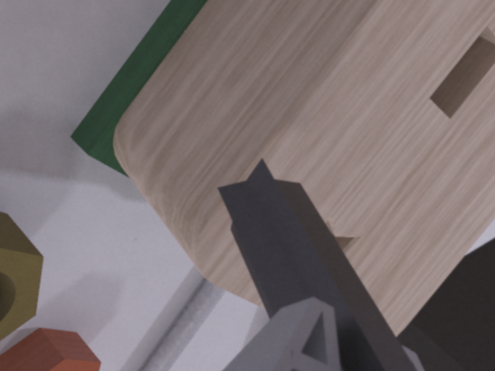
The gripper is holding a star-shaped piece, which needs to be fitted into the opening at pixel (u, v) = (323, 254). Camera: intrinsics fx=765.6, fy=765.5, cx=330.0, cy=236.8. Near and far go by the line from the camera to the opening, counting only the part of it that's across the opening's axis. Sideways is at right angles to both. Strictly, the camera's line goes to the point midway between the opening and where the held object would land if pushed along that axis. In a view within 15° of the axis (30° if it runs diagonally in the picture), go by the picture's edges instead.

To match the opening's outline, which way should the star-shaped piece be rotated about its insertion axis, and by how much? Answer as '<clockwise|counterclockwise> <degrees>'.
clockwise 2
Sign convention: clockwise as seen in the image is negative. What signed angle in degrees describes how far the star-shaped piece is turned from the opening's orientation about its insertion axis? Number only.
2
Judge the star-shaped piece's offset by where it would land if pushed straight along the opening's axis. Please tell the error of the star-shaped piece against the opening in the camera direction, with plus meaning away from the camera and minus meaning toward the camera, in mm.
-31.4 mm
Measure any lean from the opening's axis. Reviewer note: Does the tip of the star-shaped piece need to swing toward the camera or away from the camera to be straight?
The tip needs to swing 7° toward the camera.
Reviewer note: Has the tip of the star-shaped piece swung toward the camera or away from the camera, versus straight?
The tip has swung 7° away from the camera.
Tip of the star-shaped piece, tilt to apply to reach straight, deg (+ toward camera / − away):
7°
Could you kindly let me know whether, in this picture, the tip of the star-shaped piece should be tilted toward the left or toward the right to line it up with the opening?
The tip should be tilted toward the left.
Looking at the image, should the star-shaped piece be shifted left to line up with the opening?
No
